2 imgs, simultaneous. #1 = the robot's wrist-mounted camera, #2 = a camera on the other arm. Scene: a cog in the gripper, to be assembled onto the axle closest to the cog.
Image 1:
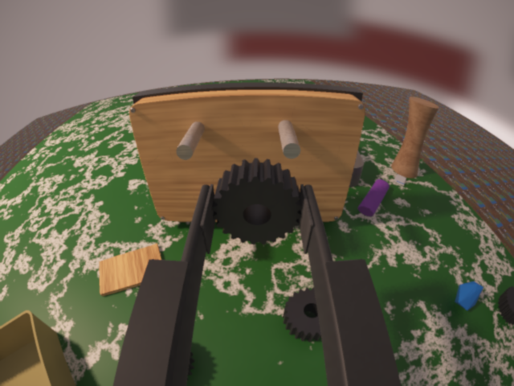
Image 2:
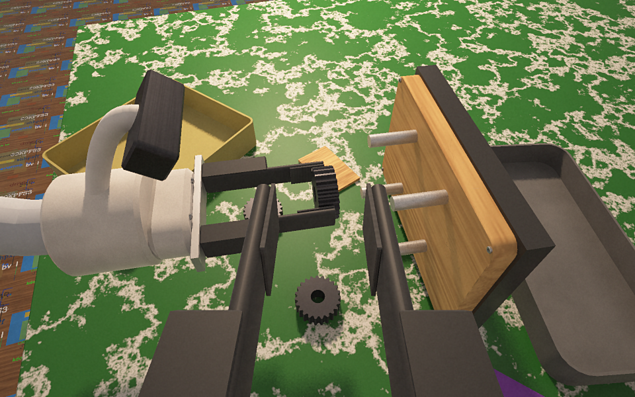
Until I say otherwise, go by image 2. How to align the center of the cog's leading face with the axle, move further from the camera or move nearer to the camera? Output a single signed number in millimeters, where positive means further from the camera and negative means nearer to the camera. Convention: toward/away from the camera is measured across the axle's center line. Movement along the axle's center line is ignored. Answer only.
-16.7
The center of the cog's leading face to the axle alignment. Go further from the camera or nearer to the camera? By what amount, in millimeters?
16.7 mm nearer
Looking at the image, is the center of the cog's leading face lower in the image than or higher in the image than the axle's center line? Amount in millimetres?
14.9 mm higher
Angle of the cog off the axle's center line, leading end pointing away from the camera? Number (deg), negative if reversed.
0
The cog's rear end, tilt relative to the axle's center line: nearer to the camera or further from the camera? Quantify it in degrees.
0°
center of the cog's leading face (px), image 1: [257, 194]
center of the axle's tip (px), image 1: [291, 151]
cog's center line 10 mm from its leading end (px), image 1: [257, 206]
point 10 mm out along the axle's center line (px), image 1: [293, 158]
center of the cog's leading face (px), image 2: [334, 191]
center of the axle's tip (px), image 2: [392, 203]
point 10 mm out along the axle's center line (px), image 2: [379, 205]
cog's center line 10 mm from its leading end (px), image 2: [322, 193]
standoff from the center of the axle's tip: 39.9 mm
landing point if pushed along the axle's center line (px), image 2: [383, 185]
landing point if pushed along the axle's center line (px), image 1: [257, 156]
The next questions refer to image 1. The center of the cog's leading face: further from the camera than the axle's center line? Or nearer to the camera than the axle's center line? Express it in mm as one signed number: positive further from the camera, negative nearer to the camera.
1.0
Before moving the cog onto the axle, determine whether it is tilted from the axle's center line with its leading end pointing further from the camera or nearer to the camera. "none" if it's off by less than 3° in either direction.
none
